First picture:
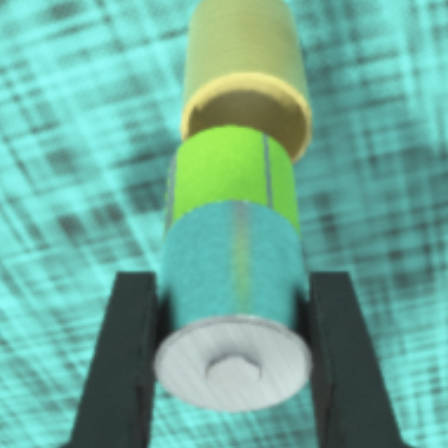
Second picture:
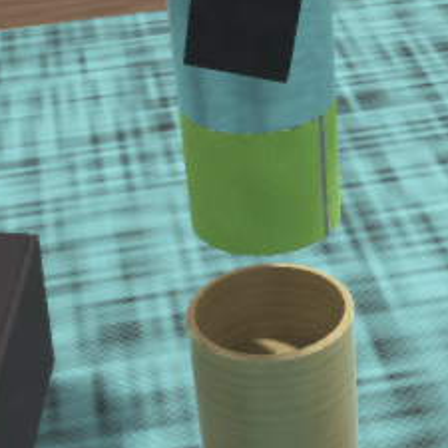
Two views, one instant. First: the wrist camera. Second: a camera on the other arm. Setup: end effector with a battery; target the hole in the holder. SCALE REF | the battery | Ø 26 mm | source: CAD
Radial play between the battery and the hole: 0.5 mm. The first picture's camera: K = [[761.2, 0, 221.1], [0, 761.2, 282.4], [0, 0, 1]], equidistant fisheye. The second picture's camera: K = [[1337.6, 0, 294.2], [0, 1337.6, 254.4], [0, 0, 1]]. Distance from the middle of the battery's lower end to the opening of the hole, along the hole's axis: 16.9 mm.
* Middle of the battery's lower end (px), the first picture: [230, 176]
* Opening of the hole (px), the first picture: [247, 130]
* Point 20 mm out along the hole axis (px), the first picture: [249, 186]
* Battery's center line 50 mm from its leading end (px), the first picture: [233, 369]
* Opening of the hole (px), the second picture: [269, 308]
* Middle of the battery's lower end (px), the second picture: [266, 216]
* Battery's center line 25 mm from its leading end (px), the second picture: [256, 86]
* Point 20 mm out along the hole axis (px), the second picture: [262, 212]
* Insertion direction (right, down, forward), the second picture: [0.05, 0.84, 0.55]
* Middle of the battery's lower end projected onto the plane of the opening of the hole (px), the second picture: [272, 296]
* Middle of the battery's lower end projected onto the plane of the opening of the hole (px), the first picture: [230, 130]
